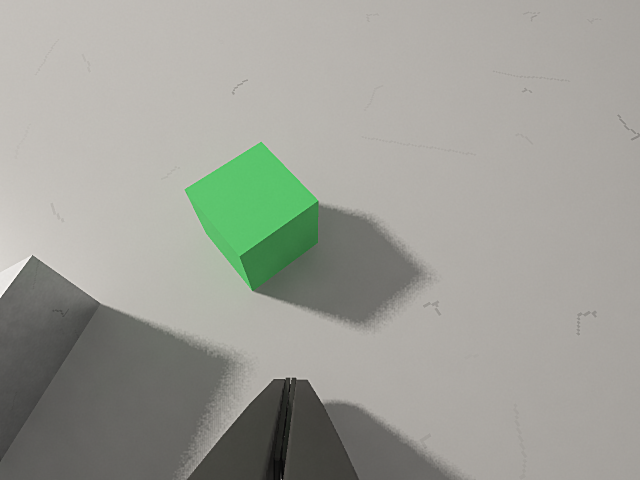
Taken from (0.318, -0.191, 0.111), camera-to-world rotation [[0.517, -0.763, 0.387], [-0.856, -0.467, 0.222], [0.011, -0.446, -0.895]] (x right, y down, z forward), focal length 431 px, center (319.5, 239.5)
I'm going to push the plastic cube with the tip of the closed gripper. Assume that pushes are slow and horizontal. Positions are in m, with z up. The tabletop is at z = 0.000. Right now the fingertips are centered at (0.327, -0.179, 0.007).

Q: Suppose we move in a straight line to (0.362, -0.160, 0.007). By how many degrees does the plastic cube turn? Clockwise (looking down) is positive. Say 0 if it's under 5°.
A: -20

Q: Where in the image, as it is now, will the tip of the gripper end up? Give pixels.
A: (300, 236)

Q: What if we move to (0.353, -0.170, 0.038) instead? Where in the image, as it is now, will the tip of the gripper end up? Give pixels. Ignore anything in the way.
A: (317, 222)

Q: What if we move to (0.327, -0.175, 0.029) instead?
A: (266, 360)
